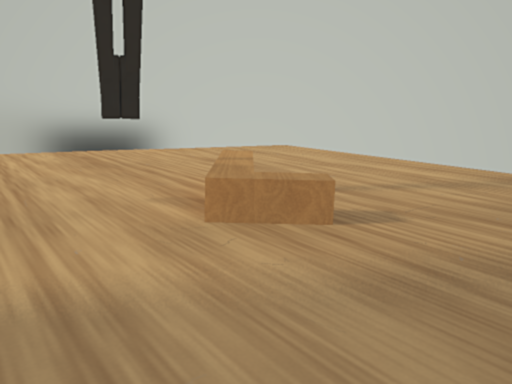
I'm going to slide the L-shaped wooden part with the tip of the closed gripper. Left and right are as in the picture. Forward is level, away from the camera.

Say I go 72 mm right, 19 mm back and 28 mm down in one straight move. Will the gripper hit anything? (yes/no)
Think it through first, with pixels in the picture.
Path of the gripper's tip: (120, 118) to (266, 184)
Height above the table: 38 mm to 10 mm
After 59 mm, a finger hits the L-shaped wooden part at (211, 167).
Answer: yes
